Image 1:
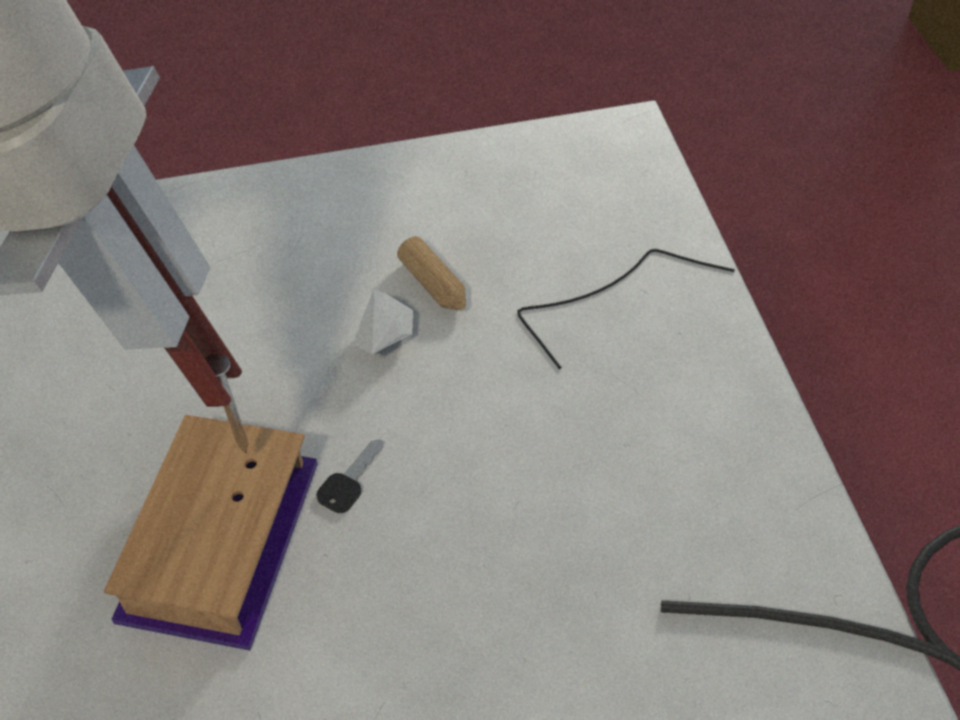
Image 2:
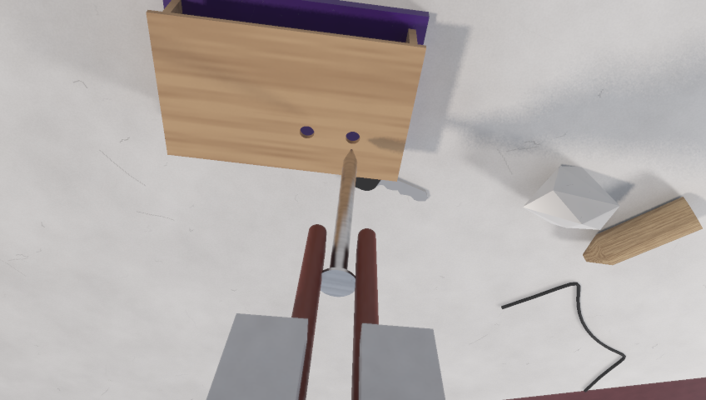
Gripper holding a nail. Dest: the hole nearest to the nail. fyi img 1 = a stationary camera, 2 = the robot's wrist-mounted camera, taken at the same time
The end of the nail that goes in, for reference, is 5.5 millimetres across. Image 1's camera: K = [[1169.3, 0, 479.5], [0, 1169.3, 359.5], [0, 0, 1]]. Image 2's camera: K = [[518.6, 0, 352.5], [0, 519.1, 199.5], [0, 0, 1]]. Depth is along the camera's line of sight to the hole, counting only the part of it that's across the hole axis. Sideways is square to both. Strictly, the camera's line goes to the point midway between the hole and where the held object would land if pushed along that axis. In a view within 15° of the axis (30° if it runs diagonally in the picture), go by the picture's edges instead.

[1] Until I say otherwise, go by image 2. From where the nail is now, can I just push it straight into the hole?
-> Not yet. Shift the nail 0.6 mm away from the camera. Then guide it straight in.
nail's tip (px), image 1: [246, 452]
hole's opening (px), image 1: [250, 463]
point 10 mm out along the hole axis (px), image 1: [247, 452]
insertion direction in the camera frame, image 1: [0.02, 0.63, 0.78]
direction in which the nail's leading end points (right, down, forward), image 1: [0.03, 0.62, 0.79]
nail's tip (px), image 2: [351, 149]
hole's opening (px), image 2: [352, 137]
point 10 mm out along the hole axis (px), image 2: [351, 152]
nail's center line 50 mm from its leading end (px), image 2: [341, 239]
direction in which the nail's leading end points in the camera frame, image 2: [0.06, -0.65, 0.76]
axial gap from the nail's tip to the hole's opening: 9.3 mm
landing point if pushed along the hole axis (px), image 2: [352, 136]
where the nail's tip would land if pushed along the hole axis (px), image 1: [249, 463]

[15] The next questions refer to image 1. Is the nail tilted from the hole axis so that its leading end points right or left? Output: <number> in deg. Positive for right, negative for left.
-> 1
